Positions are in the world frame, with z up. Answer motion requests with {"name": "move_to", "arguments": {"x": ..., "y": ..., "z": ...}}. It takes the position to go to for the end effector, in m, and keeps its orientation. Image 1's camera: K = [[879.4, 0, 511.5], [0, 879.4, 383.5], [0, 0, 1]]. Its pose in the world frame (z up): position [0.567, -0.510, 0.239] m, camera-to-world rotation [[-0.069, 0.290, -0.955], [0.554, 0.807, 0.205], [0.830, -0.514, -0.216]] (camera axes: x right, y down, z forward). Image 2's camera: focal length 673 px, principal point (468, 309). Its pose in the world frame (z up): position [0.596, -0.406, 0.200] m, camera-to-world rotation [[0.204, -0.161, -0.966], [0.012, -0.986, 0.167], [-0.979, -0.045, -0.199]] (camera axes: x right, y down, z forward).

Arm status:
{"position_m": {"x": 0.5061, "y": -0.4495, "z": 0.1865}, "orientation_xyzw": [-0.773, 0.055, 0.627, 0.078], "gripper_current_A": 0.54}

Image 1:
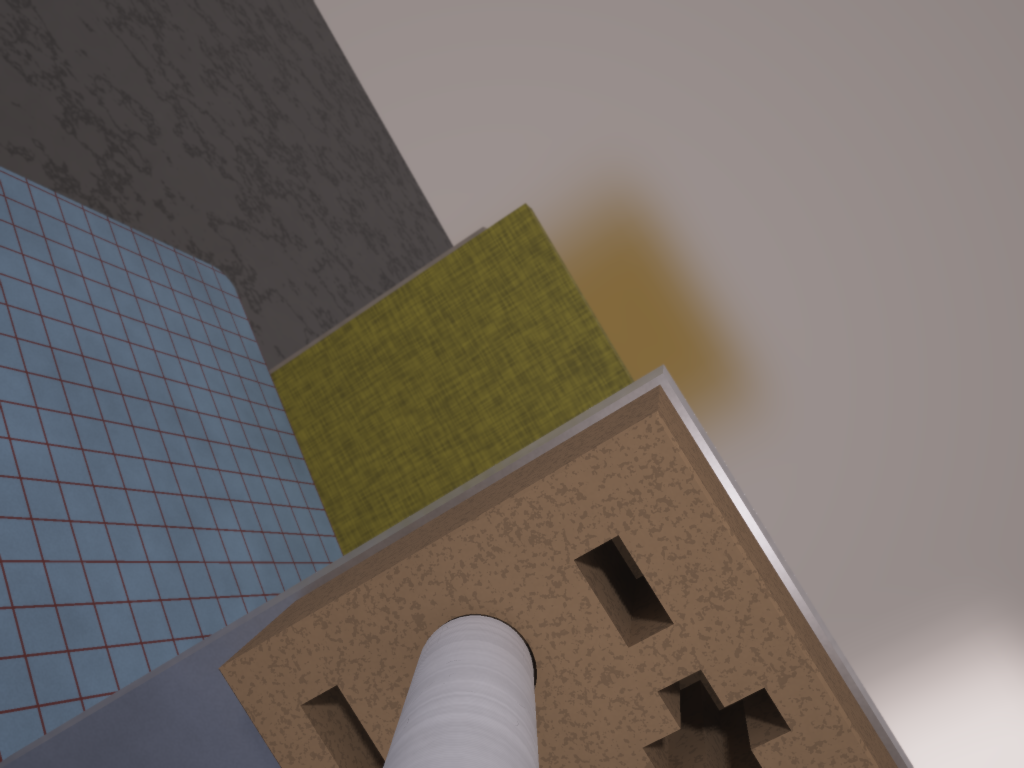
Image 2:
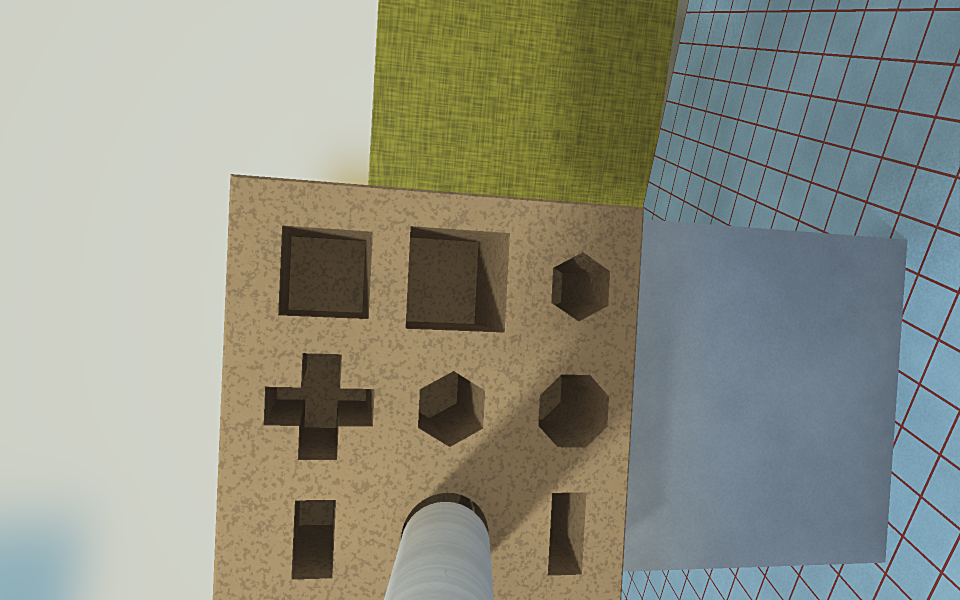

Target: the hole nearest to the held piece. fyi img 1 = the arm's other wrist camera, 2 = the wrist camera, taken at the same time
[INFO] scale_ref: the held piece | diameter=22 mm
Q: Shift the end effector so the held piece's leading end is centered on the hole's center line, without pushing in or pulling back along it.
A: {"name": "move_to", "arguments": {"x": 0.5063, "y": -0.4486, "z": 0.1860}}

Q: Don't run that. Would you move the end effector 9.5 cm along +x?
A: {"name": "move_to", "arguments": {"x": 0.6011, "y": -0.4495, "z": 0.1865}}
